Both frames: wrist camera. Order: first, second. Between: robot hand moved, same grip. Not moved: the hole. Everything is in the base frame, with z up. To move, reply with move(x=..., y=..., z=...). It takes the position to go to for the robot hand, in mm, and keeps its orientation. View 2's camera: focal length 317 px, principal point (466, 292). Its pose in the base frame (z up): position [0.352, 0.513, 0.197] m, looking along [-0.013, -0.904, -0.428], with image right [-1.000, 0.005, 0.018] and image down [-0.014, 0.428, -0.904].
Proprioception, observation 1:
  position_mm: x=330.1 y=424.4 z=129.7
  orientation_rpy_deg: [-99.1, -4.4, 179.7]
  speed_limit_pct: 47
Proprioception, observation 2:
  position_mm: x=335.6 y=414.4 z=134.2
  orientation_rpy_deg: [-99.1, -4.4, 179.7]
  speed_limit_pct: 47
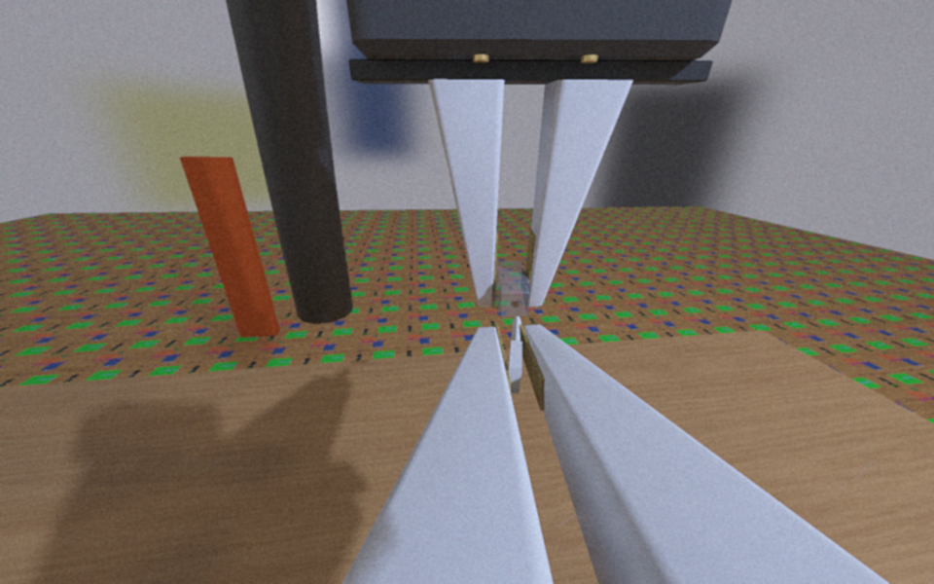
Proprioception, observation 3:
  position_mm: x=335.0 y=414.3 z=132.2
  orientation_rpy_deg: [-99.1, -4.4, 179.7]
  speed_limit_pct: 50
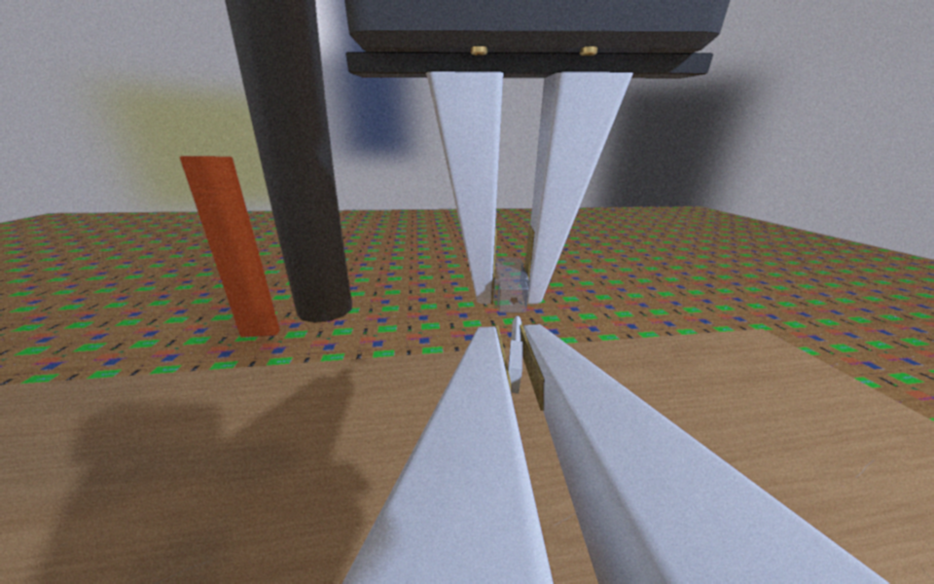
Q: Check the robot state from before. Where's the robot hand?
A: x=335.0 y=414.3 z=132.2
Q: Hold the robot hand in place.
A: move(x=335.0, y=414.3, z=132.2)
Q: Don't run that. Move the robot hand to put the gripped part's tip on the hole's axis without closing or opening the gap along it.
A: move(x=335.1, y=414.5, z=134.9)
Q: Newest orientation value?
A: [-99.1, -4.4, 179.7]
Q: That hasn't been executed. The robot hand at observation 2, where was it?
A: x=335.6 y=414.4 z=134.2
